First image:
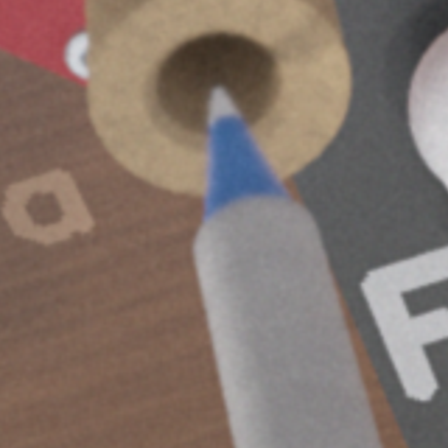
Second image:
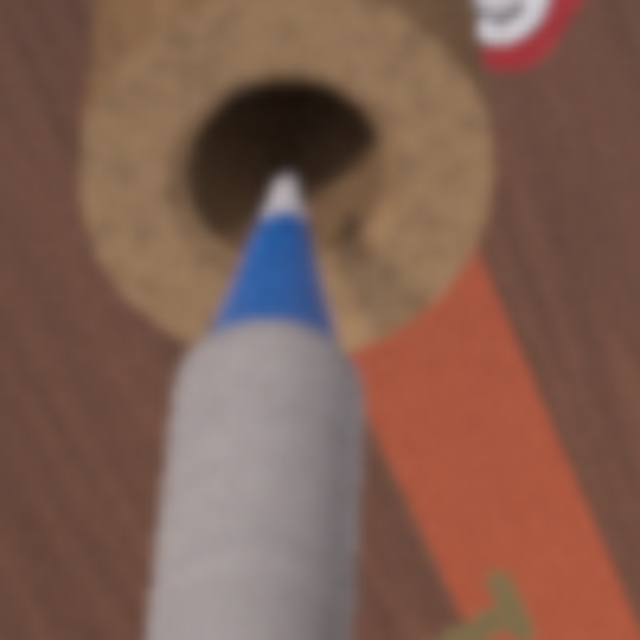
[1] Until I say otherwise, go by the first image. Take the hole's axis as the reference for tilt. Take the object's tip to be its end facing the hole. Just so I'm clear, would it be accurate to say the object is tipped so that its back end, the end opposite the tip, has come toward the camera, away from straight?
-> No
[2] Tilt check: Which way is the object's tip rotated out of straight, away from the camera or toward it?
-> The tip is rotated 4° toward the camera.
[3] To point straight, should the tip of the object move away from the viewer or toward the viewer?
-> away
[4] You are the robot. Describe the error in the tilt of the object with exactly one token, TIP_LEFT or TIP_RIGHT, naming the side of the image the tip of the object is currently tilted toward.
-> TIP_LEFT
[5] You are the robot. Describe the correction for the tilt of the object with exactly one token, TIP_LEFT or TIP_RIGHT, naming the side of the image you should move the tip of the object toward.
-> TIP_RIGHT
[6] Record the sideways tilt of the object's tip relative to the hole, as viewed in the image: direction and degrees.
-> Left, 5°
